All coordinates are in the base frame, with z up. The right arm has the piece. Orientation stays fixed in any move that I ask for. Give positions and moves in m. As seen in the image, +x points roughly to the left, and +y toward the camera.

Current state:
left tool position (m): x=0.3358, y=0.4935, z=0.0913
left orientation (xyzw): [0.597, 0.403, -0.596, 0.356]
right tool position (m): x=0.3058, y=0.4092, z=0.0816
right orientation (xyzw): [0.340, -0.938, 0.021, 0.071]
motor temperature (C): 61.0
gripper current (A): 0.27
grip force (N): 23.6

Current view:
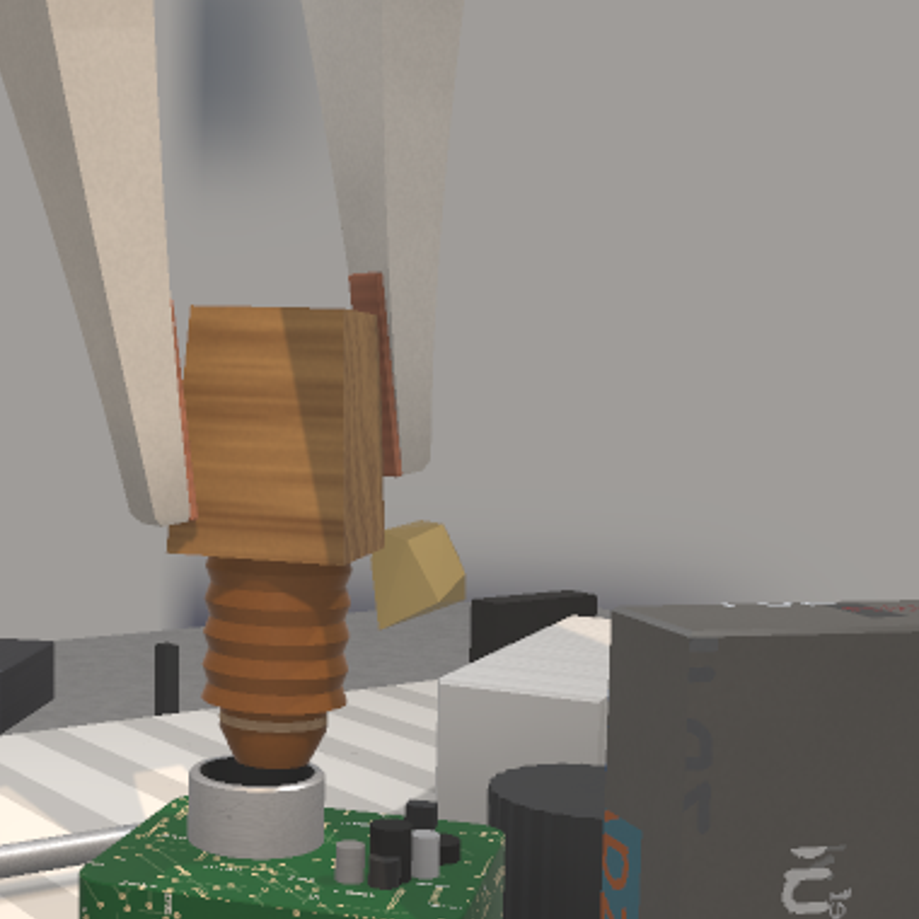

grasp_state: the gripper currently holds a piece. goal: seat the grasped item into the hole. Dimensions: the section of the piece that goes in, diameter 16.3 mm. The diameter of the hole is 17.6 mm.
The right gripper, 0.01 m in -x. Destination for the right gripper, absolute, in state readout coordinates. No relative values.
x=0.2958, y=0.4092, z=0.0816
